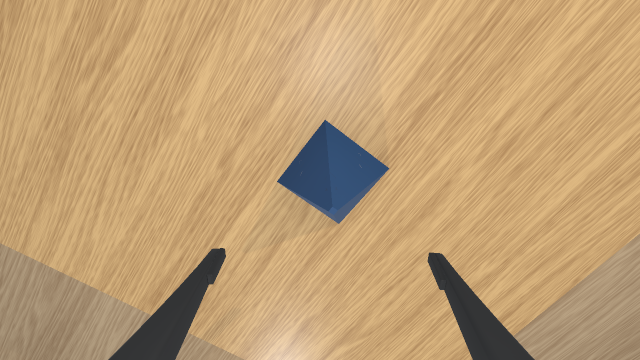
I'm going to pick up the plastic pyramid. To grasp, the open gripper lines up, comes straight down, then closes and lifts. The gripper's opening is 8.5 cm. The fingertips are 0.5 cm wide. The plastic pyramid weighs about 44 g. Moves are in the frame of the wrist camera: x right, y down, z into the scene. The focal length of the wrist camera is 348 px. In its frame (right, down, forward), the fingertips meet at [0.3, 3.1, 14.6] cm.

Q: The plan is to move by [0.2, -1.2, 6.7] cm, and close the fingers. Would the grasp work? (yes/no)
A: no

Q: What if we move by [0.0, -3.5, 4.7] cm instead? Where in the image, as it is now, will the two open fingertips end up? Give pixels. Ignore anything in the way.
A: [248, 172] and [401, 174]

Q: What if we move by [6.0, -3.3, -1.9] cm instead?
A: [373, 174] and [608, 178]

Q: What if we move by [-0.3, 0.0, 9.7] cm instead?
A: [258, 223] and [380, 225]

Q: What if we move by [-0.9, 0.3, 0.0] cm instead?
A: [205, 259] and [407, 264]

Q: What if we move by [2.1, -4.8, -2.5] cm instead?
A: [266, 129] and [510, 132]

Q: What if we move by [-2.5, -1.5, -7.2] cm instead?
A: [18, 254] and [414, 262]
